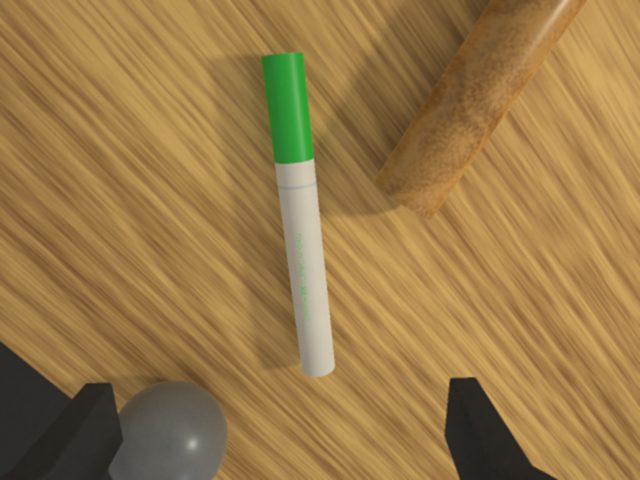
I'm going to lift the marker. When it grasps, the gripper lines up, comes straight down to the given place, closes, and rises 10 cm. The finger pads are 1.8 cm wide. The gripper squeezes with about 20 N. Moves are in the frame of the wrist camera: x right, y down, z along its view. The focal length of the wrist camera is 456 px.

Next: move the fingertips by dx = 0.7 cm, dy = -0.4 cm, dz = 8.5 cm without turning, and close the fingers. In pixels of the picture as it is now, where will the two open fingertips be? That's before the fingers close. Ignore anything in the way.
(221, 329) and (406, 326)

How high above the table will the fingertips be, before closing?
2.4 cm

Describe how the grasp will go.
The fingers miss it, and close on air.

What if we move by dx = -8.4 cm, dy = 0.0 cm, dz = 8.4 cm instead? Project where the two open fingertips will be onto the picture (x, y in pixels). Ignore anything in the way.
(8, 337) and (193, 335)

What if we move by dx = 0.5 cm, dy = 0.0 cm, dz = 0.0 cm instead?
(136, 413) and (465, 408)

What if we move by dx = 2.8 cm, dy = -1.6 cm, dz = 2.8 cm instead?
(250, 326) and (512, 322)

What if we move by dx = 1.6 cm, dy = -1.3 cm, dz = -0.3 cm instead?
(180, 361) and (518, 356)
